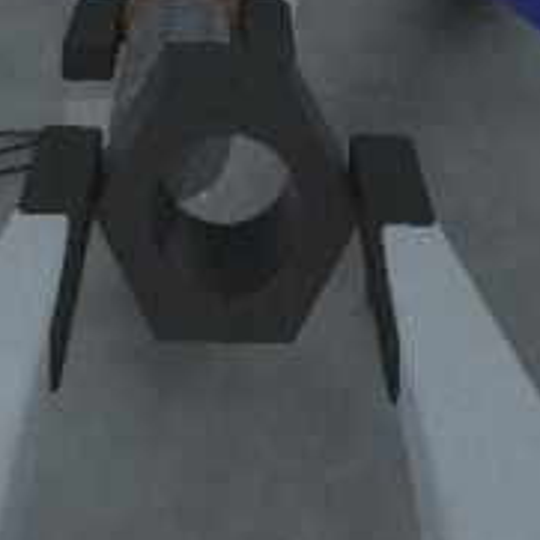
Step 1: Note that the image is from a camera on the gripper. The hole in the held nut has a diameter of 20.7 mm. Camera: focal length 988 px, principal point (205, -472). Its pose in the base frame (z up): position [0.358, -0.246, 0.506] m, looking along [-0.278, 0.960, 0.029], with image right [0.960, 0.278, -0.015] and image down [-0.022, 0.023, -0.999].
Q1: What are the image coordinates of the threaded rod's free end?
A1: (169, 141)
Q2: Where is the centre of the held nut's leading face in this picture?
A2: (224, 151)
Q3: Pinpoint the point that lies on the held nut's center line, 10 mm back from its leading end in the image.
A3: (225, 187)
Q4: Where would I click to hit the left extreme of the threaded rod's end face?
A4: (111, 136)
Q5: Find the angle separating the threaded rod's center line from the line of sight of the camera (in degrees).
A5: 30
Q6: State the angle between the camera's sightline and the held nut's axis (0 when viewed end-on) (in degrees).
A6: 26
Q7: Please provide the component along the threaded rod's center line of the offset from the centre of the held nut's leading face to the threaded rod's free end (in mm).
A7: 1.6
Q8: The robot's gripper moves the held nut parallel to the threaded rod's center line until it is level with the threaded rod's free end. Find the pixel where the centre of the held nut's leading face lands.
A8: (224, 145)
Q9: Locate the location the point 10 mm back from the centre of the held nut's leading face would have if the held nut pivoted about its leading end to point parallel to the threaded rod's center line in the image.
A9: (223, 192)
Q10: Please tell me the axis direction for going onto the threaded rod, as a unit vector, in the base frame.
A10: [-0.25, 0.97, -0.01]
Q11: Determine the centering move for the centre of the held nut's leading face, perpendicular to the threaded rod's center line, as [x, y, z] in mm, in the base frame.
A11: [-8.3, -2.2, 0.6]
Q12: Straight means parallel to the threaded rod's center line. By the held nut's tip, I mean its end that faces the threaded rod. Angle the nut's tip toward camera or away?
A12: toward
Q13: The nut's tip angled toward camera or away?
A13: away
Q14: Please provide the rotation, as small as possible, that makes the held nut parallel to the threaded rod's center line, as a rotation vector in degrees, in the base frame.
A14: [4, 1, -1]
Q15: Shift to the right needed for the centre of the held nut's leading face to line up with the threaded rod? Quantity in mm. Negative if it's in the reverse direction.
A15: -8.6
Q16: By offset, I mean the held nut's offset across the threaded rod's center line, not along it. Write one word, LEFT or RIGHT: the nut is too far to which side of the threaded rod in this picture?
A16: RIGHT
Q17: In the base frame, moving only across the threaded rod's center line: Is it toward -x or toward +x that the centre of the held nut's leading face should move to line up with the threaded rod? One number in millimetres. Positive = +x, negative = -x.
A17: -8.3
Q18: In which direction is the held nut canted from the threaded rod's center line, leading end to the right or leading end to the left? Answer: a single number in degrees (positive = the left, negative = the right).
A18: 1
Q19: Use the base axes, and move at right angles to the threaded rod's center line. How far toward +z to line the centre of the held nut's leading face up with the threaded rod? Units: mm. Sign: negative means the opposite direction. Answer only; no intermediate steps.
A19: 0.6
